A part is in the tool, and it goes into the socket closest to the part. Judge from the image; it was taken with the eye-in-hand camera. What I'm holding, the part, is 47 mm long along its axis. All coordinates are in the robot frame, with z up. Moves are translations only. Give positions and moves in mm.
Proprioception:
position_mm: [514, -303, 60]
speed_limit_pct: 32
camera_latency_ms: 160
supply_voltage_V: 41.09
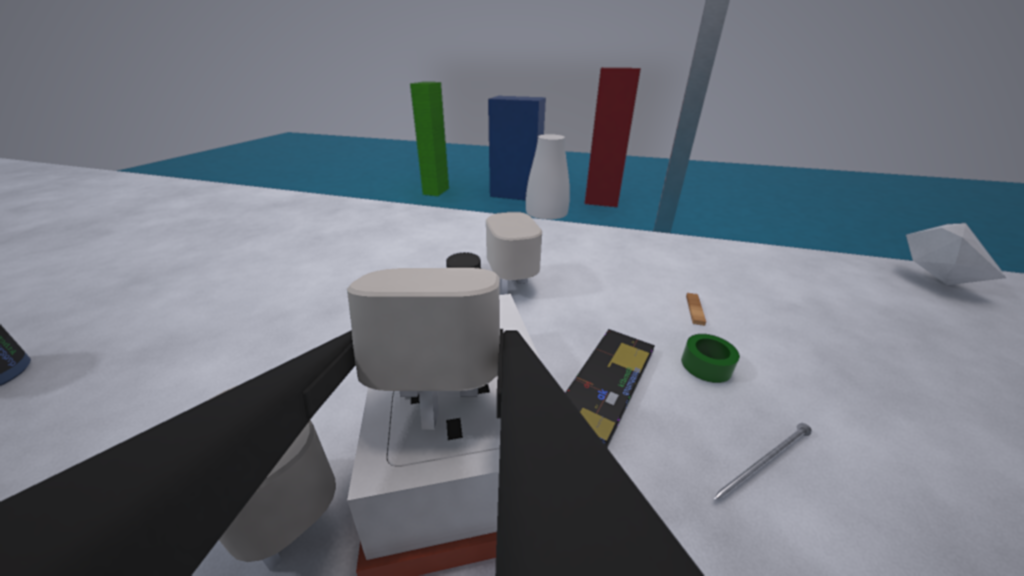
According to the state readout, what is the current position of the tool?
[514, -303, 60]

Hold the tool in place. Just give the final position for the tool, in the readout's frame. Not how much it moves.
[514, -303, 60]

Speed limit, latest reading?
32%
